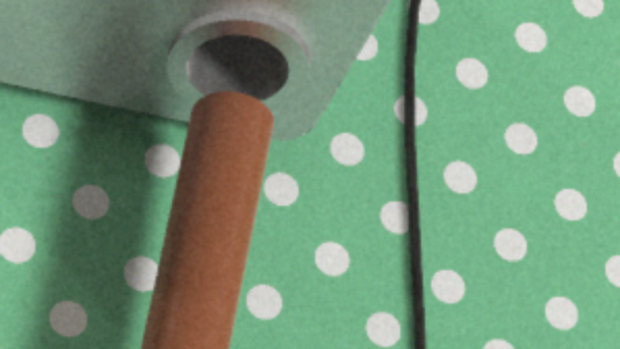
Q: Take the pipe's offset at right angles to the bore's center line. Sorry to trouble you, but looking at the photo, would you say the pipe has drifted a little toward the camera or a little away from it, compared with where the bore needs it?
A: away

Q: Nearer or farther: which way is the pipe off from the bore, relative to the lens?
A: Farther

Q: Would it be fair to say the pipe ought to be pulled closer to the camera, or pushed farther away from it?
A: pulled

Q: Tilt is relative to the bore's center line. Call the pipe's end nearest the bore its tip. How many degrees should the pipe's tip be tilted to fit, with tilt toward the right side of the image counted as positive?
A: -4°
